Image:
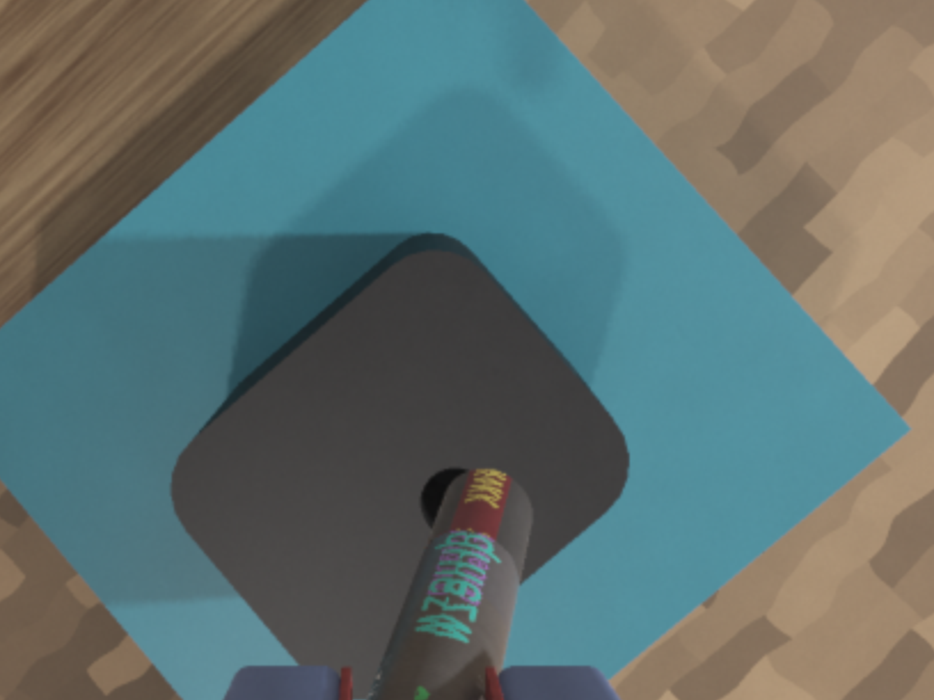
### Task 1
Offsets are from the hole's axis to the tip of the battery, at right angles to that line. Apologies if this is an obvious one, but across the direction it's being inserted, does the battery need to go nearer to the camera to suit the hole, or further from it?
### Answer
further
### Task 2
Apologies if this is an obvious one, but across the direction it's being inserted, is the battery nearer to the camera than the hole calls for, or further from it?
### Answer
nearer
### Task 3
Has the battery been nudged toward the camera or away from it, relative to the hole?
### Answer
Toward it
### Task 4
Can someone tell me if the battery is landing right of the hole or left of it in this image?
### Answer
It's landing right of it.
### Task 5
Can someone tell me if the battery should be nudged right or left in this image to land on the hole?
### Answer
It should be nudged left.
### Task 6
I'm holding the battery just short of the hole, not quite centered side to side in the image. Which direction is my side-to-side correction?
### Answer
Leftward.
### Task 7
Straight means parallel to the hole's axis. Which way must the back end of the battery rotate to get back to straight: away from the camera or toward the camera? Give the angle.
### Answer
Toward the camera, 8°
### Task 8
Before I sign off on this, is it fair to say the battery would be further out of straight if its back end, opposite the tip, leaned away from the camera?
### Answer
Yes
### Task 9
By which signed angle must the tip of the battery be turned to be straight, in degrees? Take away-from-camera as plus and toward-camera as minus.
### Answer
+8°
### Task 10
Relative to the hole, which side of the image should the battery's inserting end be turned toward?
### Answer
Left
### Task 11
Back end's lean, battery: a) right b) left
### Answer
b
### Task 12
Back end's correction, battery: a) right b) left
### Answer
a
